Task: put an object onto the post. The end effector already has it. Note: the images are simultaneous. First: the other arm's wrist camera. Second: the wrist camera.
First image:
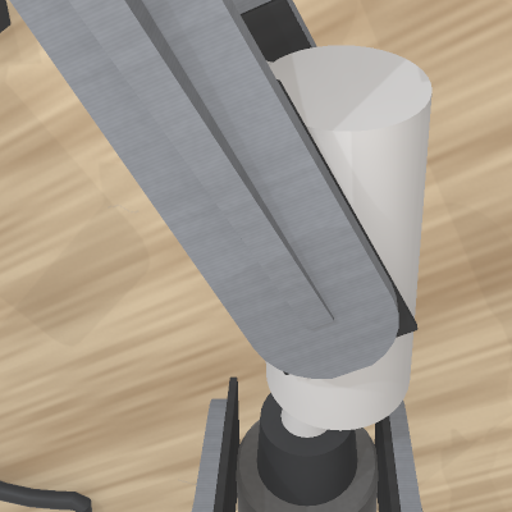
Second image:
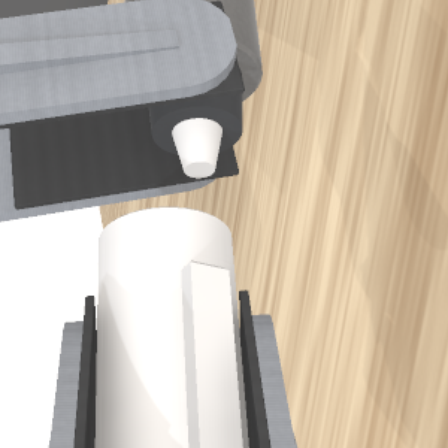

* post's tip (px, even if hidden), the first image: (307, 384)
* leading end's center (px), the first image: (337, 371)
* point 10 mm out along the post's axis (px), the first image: (307, 330)
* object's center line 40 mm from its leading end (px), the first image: (344, 103)
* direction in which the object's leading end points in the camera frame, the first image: [0.00, 0.89, 0.46]
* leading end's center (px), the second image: (165, 238)
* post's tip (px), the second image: (199, 170)
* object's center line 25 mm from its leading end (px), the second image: (171, 432)
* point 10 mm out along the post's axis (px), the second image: (203, 236)
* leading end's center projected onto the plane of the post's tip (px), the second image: (163, 185)
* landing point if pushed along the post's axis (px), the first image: (336, 415)
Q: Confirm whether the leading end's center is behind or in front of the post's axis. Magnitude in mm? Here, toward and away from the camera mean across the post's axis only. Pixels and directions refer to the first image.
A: in front, 5.1 mm
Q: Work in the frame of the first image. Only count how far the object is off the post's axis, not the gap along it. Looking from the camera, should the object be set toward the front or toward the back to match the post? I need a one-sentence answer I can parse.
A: It should be set toward the back.
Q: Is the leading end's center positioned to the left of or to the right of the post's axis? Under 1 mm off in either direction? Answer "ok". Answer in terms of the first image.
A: right
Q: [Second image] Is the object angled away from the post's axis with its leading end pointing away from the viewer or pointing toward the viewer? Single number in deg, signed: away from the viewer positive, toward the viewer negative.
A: 0.0
